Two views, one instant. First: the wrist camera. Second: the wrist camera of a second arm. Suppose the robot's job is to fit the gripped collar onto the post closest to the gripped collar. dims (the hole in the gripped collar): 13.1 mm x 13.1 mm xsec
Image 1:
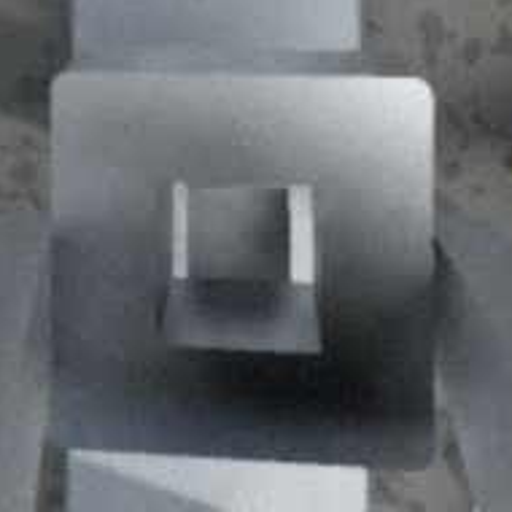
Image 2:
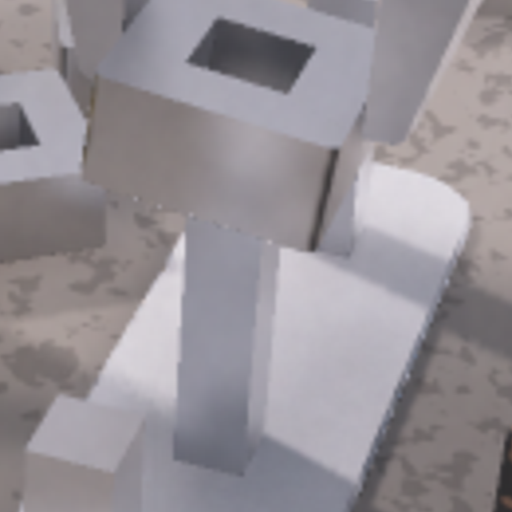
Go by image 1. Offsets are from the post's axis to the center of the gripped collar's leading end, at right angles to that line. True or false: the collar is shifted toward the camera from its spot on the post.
True
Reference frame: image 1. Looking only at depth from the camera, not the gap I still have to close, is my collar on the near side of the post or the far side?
It's on the near side.
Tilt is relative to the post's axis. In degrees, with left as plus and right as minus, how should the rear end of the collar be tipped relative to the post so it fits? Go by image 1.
-6°
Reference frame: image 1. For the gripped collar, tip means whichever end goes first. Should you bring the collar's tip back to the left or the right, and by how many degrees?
The left, 6°
